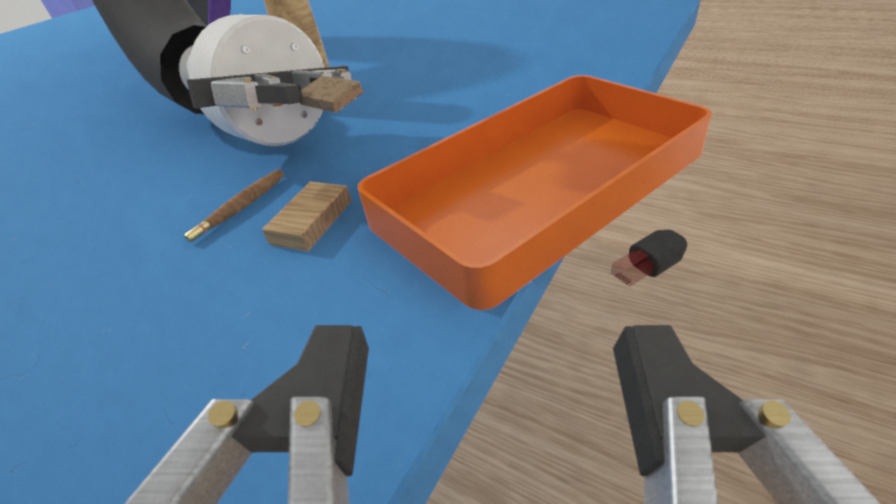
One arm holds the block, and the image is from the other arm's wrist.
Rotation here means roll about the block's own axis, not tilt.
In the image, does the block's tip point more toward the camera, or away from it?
Toward
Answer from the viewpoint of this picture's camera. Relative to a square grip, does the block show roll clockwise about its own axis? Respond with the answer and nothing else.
No
